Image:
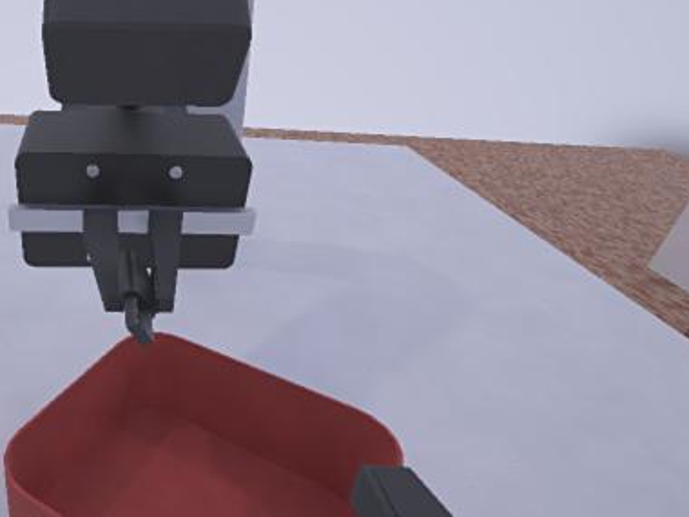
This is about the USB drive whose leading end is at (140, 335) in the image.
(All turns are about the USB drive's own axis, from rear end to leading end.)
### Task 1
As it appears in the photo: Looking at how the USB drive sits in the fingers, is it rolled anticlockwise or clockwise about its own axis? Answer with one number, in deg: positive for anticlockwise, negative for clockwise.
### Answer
29.9
